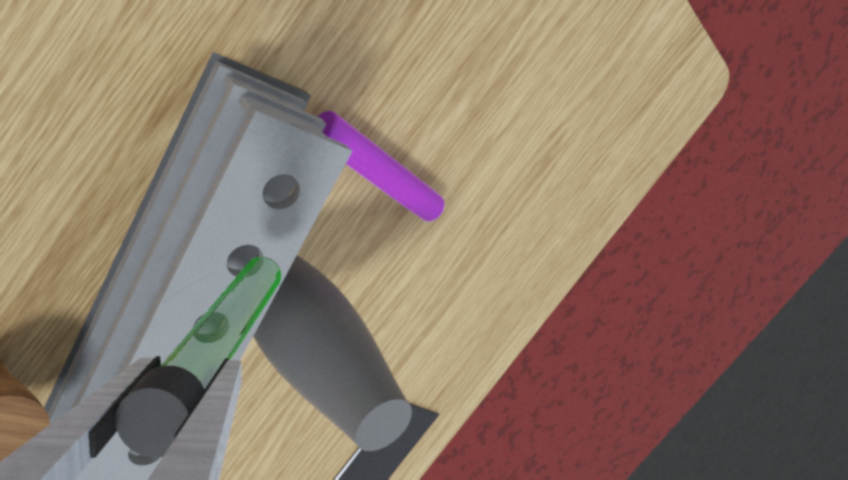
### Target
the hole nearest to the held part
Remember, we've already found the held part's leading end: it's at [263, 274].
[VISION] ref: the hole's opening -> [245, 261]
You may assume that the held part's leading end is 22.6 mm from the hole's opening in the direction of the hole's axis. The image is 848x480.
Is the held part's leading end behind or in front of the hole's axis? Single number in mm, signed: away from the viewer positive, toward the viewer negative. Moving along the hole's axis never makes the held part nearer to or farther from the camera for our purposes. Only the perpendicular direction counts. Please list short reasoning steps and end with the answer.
Tip at [263, 274], hole at [245, 261]
Gap along the axis ≈ 22.6 mm
Pushed straight in, it lands at [244, 240]
Its miss has a component of 18.5 px toward the viewer
Scale that way ≈ 2.49 px/mm
Offset = 18.5 / 2.49 = 7.4 mm
=> -7.4

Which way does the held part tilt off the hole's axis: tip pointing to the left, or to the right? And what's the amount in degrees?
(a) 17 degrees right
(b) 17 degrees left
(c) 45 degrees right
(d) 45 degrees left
a

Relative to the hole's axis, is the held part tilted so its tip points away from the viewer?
Yes
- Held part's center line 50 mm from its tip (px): [225, 325]
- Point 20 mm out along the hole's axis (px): [261, 291]
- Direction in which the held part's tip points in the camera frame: [0.01, -0.22, 0.97]
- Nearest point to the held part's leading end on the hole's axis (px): [263, 295]
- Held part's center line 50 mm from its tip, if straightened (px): [314, 366]
